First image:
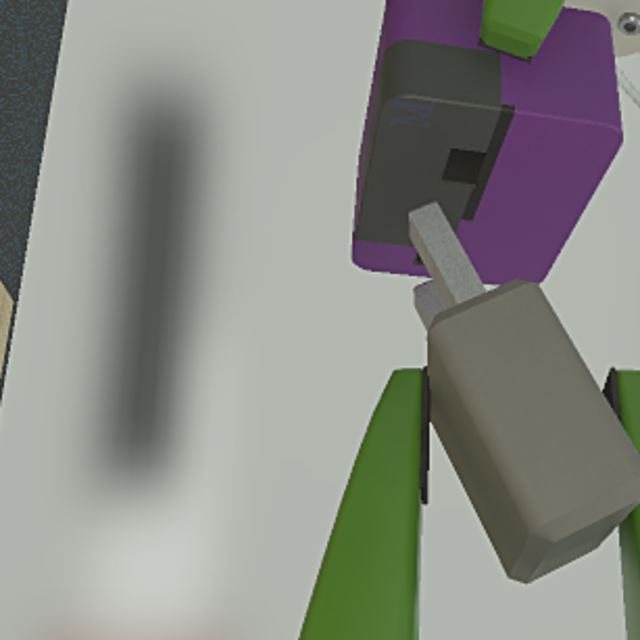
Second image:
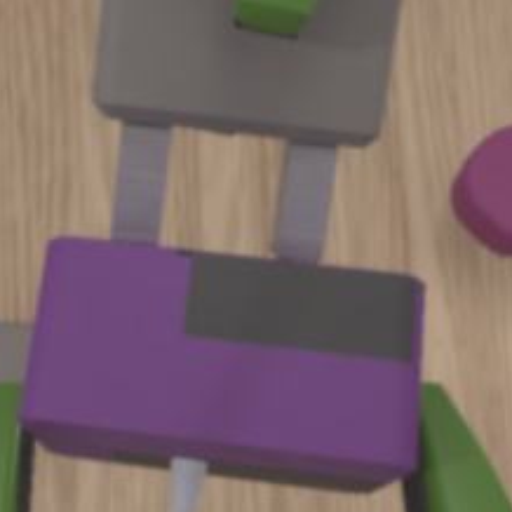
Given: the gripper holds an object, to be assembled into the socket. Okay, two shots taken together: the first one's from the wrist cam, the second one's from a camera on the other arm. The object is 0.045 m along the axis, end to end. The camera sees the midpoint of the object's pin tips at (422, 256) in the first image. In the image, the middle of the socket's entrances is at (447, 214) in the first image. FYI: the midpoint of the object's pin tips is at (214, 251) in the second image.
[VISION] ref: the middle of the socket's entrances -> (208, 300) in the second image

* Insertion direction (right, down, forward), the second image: [-0.13, 0.95, -0.28]
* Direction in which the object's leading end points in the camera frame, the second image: [-0.12, 0.98, 0.18]
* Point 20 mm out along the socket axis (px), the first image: (446, 333)
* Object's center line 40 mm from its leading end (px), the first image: (557, 508)
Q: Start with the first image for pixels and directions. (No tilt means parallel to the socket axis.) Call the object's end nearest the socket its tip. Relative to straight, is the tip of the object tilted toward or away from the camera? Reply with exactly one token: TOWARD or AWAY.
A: TOWARD
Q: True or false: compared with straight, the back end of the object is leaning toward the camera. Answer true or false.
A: false
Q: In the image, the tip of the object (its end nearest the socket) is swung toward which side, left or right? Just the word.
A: left
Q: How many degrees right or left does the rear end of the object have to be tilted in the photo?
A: 27° left.
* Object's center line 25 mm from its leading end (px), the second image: (240, 59)
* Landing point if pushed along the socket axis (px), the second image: (208, 308)
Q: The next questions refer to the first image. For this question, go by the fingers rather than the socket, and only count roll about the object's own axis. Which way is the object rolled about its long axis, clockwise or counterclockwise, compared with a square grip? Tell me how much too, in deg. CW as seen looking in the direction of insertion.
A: Clockwise, 1 degree
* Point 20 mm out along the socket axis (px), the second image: (225, 157)
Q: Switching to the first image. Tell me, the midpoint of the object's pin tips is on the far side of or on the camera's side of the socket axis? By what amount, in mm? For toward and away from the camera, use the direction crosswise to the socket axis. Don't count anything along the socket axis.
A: Camera's side, 1 mm
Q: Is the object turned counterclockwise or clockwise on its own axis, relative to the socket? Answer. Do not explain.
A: Counterclockwise
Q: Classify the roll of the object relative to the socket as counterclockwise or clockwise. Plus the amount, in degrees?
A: Counterclockwise, 12 degrees
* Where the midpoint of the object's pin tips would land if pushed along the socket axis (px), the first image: (424, 211)
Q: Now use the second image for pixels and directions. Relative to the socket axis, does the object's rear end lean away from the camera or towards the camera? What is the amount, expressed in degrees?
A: Towards, 27 degrees
